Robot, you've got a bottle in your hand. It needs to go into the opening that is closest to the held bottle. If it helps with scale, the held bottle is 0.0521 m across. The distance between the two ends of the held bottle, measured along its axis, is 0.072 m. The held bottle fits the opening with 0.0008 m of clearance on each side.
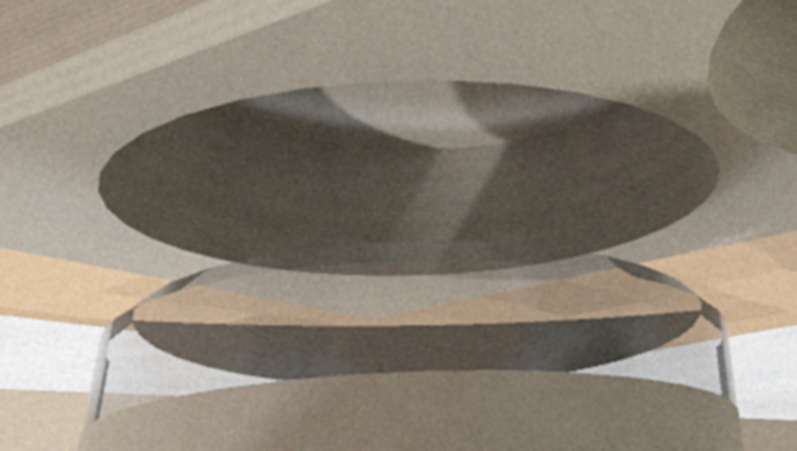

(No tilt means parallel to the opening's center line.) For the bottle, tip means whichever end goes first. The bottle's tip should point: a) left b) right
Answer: a
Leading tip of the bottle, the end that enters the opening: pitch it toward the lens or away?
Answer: Toward the lens
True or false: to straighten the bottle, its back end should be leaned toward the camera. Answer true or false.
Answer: false
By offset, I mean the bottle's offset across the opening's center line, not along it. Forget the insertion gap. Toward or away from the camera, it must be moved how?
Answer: Toward the camera
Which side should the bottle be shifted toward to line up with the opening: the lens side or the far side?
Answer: the lens side
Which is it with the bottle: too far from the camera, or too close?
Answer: Too far from the camera, 2 mm.
